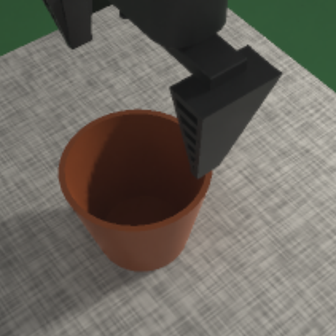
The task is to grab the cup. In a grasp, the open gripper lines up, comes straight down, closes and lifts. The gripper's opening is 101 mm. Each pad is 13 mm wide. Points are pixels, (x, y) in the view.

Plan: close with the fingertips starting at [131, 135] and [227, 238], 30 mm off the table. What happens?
It's held firmly, and lifts cleanly.
